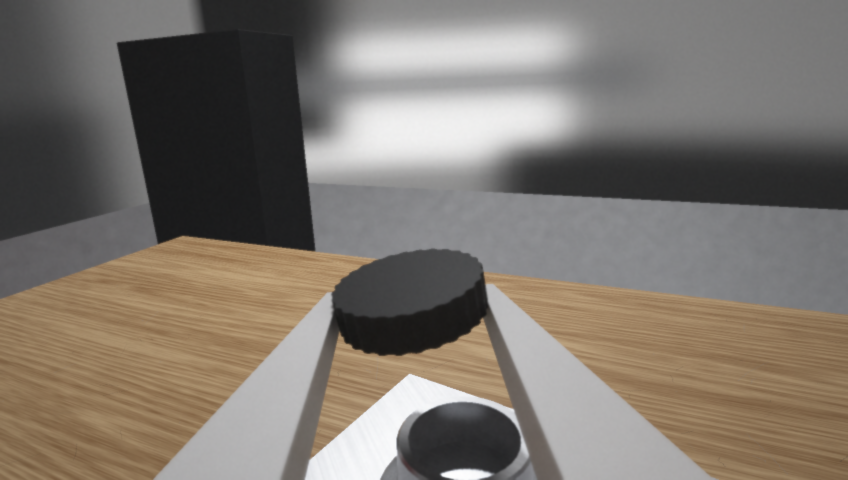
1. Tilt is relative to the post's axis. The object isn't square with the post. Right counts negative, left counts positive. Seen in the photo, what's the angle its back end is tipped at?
8°

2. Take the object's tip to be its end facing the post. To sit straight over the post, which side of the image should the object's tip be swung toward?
Left

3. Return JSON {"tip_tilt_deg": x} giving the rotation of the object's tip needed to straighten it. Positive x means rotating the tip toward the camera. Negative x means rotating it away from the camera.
{"tip_tilt_deg": 2}

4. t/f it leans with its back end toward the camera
true

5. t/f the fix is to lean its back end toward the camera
false

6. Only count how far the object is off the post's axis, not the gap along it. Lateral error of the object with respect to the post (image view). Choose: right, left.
Left

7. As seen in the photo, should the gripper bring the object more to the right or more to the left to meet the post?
It should bring it more to the right.

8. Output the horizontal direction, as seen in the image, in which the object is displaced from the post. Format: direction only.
left

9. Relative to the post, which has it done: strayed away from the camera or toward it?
away

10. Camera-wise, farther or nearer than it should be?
Farther

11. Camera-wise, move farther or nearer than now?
Nearer
